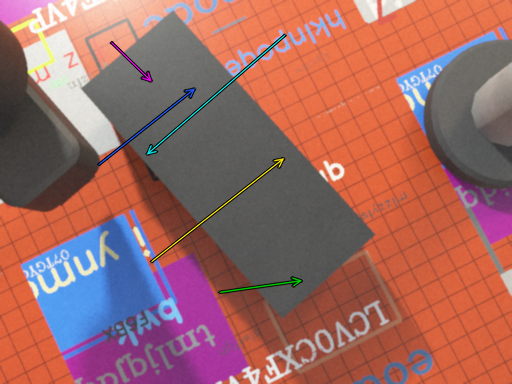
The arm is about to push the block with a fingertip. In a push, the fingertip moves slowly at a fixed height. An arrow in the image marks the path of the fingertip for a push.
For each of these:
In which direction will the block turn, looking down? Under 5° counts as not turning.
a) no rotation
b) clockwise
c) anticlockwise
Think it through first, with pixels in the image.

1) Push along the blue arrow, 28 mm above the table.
Center of mass: (228, 168)
Path: (99, 164) to (194, 89)
Looking along the push, its line passes 50 mm left of the center of mass.
Pushing on the left turns it clockwise.
Answer: b
